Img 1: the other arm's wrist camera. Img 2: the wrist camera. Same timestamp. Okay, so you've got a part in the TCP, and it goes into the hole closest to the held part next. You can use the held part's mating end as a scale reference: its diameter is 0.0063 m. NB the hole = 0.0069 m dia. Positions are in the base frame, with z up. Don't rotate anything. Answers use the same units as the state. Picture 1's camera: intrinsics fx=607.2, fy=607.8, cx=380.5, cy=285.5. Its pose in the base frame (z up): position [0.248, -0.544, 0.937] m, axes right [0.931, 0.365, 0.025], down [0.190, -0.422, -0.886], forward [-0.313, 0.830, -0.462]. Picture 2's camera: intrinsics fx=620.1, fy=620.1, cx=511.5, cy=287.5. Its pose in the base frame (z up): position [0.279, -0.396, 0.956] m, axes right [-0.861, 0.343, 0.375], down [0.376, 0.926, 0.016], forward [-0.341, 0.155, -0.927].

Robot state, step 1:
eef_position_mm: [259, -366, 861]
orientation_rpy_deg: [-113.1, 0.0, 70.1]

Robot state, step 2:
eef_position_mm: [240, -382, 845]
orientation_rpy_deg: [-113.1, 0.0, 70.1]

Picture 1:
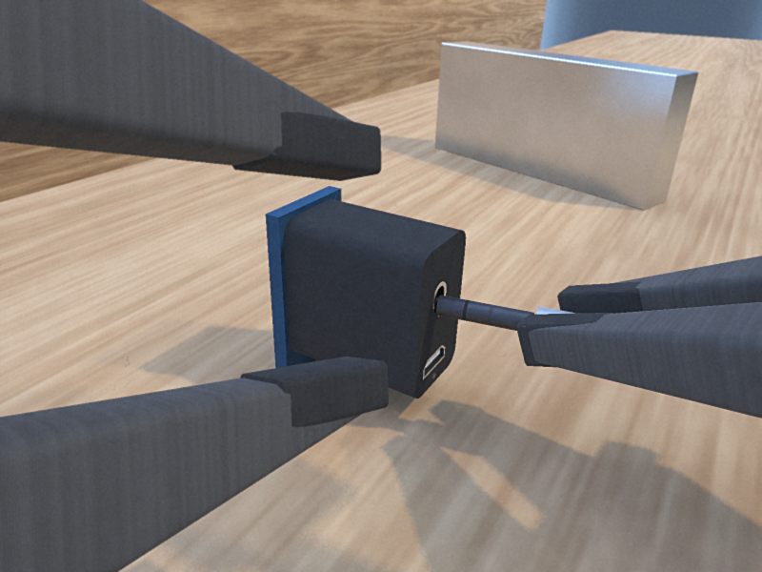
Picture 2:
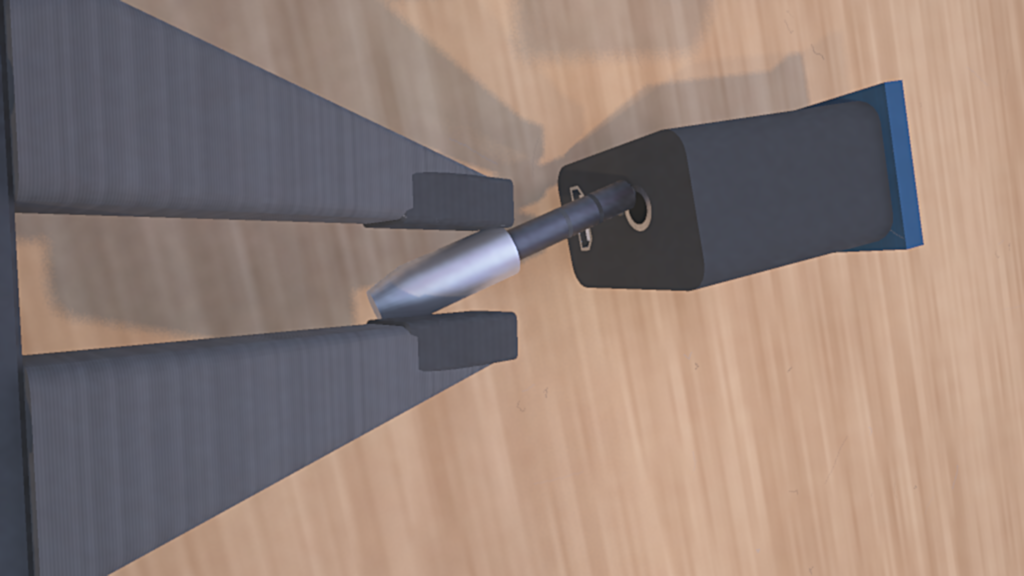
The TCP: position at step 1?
[259, -366, 861]
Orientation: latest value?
[-113.1, 0.0, 70.1]
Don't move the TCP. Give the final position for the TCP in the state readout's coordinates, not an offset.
[240, -382, 845]
